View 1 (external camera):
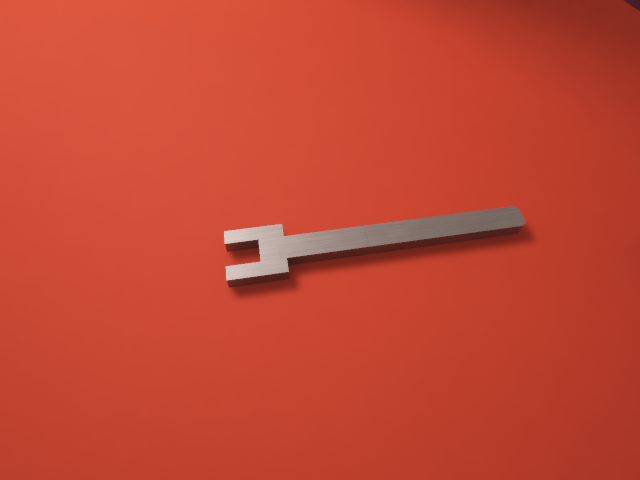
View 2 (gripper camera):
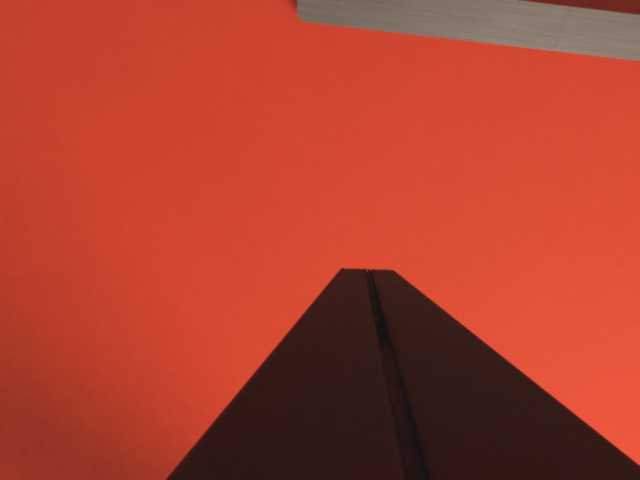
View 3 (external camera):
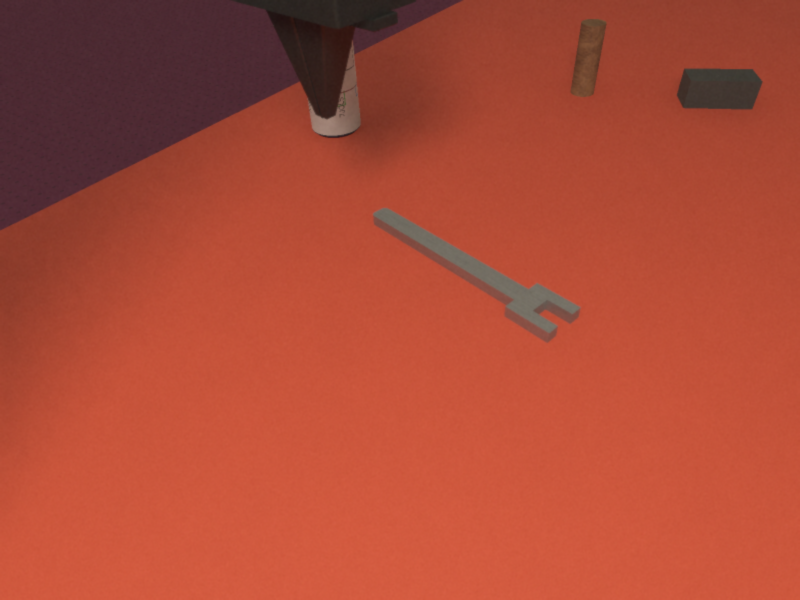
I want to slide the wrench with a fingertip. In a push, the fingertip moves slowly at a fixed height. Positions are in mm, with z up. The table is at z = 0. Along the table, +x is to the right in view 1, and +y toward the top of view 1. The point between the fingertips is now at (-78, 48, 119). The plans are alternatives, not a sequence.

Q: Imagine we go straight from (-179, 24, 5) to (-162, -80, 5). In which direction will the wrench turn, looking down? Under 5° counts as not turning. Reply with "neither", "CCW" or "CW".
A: CCW

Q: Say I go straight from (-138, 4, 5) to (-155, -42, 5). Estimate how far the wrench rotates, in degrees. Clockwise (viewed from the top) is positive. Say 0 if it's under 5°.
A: 0

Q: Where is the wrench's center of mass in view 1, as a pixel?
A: (364, 240)
